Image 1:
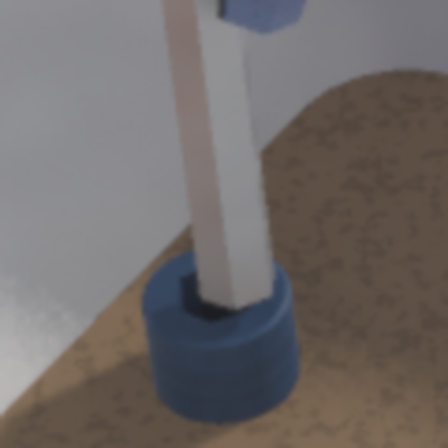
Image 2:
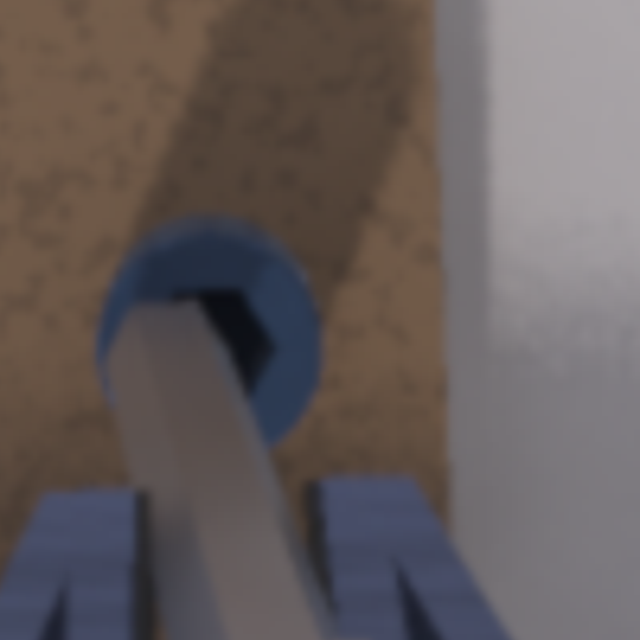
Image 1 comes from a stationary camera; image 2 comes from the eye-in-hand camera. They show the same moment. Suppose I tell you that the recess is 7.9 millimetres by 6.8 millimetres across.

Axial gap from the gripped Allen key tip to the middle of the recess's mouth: 1.5 mm
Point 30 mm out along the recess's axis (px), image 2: [214, 451]

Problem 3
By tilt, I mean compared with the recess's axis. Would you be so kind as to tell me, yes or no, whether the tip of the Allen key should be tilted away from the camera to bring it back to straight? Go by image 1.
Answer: Yes
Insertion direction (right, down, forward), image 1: [0.13, 0.82, 0.56]
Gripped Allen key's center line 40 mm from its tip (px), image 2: [245, 613]

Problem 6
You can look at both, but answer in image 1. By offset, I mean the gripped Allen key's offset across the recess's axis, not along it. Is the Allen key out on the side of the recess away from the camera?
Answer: No

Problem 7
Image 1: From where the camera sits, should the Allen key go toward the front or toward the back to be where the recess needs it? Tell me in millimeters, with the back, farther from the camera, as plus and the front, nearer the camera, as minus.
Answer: +1.6 mm
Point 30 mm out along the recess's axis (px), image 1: [180, 30]
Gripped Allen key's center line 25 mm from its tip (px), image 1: [207, 46]
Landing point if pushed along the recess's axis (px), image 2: [165, 351]
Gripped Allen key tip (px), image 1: [238, 289]
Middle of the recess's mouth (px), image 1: [215, 292]
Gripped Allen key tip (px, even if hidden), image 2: [165, 355]
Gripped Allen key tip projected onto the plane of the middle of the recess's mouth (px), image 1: [240, 302]
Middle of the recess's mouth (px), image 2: [210, 349]

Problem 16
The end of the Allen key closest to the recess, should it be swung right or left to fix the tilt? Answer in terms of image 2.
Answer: It should be swung right.

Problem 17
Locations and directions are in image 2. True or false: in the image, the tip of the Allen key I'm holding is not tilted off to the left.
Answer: False
